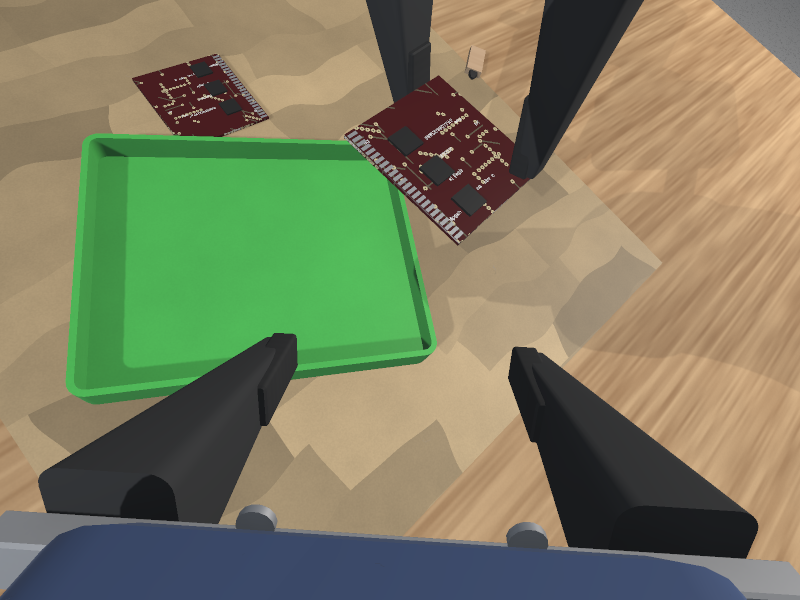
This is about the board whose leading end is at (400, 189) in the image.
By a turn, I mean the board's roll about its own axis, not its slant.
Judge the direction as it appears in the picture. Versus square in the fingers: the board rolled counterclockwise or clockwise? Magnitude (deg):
clockwise, 20°

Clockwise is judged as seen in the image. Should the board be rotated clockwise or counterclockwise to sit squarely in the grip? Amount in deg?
counterclockwise, 20°

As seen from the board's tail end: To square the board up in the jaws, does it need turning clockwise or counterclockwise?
clockwise

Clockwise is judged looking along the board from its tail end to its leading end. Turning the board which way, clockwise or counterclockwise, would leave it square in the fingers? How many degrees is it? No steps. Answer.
clockwise, 20°
